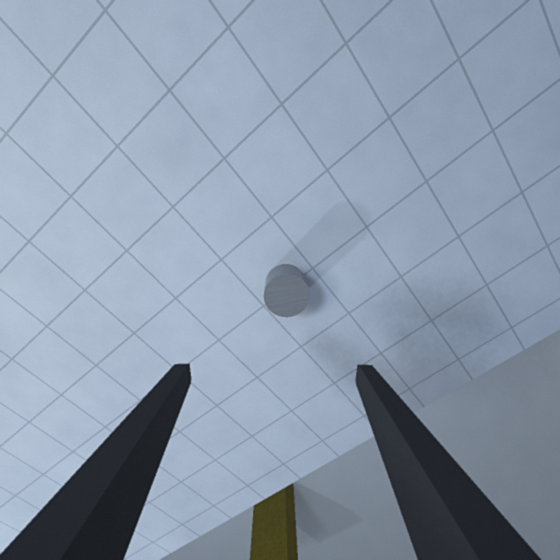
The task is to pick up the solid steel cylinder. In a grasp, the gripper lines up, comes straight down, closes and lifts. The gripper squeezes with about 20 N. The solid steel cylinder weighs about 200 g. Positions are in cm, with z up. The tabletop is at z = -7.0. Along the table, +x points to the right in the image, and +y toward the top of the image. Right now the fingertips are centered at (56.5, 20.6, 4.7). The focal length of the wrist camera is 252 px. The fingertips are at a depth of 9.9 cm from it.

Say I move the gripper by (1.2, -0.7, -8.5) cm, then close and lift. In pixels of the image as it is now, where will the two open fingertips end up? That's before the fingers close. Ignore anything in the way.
(246, 301) and (336, 302)

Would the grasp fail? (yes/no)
yes
